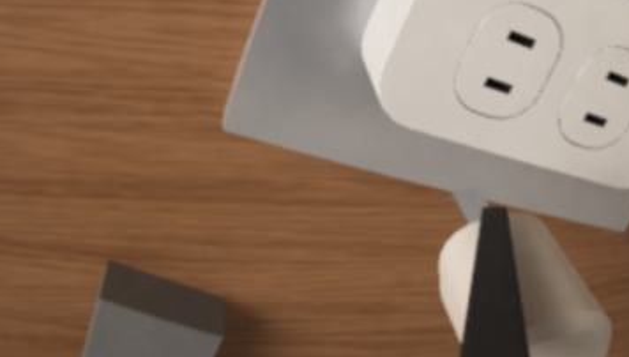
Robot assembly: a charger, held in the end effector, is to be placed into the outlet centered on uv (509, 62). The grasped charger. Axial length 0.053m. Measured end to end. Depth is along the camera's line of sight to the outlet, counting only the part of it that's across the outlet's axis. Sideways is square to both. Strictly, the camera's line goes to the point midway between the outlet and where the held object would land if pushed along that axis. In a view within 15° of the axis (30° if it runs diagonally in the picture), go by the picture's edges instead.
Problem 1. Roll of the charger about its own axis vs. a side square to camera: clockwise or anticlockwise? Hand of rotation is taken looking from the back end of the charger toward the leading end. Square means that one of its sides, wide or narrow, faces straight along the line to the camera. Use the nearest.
clockwise

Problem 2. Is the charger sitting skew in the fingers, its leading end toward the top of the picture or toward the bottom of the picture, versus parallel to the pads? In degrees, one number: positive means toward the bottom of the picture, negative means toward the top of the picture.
-3

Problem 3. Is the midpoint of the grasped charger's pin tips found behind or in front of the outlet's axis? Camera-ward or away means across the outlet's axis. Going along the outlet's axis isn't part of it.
behind

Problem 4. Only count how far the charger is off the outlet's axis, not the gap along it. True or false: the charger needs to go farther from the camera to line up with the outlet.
False

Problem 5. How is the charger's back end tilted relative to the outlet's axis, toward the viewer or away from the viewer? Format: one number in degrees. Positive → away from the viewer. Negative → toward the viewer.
+3

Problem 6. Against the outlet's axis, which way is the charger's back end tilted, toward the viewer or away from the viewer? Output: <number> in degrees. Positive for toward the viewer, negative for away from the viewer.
-3

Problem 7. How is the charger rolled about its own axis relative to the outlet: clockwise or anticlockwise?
anticlockwise

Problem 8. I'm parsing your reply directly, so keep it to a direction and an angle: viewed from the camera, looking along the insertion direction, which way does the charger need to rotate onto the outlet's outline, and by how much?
clockwise 27°

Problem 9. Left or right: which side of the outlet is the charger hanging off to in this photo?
left

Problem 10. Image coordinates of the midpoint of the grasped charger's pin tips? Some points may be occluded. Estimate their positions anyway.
(464, 211)

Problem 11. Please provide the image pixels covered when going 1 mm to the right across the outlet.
4.1

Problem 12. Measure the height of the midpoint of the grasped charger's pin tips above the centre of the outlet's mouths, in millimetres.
11

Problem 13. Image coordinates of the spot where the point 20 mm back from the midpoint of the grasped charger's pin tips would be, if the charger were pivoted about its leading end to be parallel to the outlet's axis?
(491, 262)

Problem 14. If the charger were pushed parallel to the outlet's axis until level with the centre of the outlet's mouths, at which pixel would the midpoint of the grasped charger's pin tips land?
(452, 187)
